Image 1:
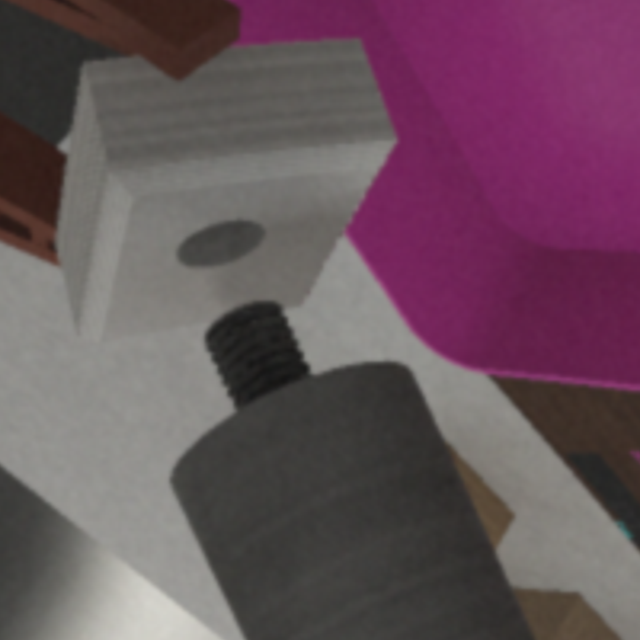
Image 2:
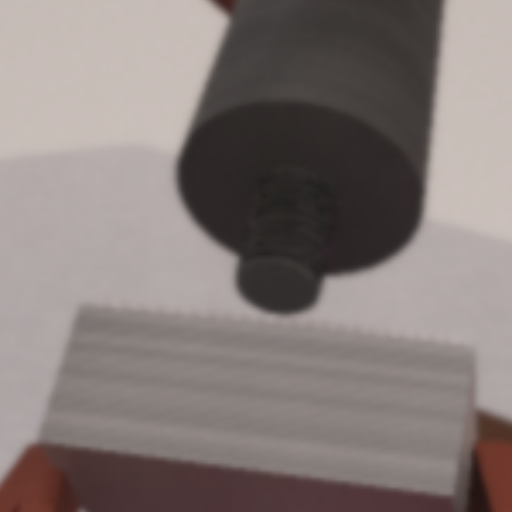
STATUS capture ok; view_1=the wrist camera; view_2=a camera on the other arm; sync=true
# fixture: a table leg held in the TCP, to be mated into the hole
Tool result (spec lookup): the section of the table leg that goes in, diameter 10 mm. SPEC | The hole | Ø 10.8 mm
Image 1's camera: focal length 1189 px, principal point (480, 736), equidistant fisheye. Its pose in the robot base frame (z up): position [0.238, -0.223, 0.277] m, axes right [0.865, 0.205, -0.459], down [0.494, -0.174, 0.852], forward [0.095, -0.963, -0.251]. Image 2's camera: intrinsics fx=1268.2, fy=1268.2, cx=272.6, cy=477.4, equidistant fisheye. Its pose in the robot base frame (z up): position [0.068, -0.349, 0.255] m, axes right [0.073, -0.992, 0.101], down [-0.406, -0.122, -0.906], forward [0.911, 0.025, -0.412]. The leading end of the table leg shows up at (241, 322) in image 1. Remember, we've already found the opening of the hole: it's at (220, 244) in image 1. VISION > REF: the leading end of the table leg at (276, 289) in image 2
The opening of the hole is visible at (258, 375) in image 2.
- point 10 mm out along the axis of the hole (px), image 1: (242, 316)
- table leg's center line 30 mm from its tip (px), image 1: (349, 550)
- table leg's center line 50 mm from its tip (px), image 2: (340, 14)
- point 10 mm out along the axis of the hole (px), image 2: (277, 297)
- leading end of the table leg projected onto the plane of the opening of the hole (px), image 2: (256, 373)
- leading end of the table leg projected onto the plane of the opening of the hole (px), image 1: (218, 244)

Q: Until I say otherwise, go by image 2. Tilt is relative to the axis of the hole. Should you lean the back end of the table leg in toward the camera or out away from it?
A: toward

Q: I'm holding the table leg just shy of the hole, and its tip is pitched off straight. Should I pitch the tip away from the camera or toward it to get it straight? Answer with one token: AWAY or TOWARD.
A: AWAY

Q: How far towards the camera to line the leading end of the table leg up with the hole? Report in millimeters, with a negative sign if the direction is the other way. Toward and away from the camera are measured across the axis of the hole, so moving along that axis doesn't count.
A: -0.3

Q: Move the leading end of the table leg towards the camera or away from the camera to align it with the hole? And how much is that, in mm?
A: away, 0.3 mm
